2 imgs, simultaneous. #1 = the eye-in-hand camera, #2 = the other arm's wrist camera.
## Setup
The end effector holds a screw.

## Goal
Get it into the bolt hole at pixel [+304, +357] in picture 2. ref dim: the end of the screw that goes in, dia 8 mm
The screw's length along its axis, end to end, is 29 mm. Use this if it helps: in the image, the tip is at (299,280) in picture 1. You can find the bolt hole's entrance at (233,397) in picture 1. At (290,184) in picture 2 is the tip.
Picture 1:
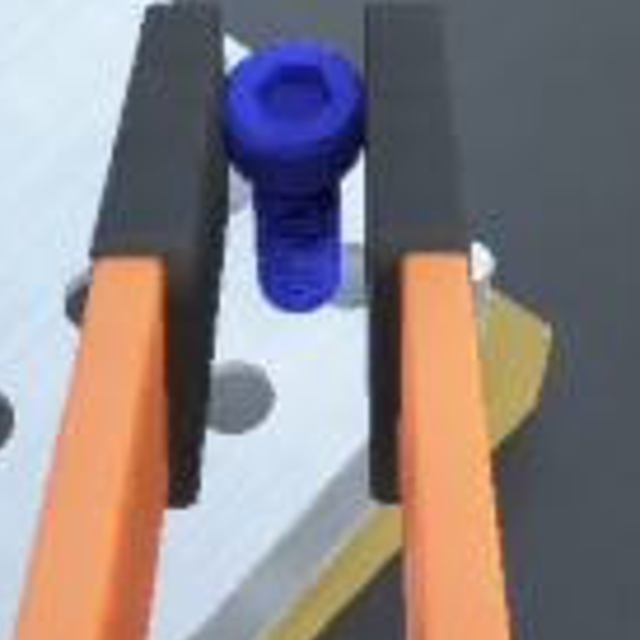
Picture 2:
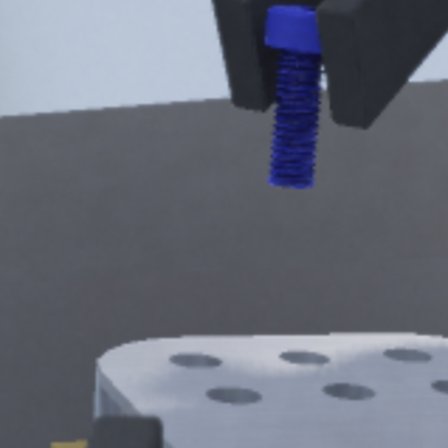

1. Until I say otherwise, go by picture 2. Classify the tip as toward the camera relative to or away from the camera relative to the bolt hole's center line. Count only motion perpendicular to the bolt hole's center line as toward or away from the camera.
Away
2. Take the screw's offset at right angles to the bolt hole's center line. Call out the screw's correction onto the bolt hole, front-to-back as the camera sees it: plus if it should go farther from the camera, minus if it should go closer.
-7 mm
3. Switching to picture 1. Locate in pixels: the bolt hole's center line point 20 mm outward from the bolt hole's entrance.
(225,294)
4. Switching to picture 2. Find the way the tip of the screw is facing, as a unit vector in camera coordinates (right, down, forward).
[-0.11, 0.97, 0.21]
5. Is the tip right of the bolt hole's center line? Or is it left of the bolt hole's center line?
Left
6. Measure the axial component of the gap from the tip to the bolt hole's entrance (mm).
28
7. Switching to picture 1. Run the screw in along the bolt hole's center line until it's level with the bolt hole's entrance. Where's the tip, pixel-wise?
(303,426)
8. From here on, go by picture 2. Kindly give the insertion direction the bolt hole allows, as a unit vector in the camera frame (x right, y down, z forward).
[-0.11, 0.97, 0.21]
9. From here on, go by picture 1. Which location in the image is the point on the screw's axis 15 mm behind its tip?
(296,188)
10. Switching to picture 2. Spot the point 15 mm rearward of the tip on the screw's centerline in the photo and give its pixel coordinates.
(298,94)
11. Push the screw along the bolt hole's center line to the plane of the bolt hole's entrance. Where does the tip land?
(276,345)
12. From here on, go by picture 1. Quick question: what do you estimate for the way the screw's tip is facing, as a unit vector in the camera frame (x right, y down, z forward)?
[-0.04, 0.70, 0.71]
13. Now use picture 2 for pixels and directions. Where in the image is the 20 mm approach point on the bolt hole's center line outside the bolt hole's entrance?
(315,241)
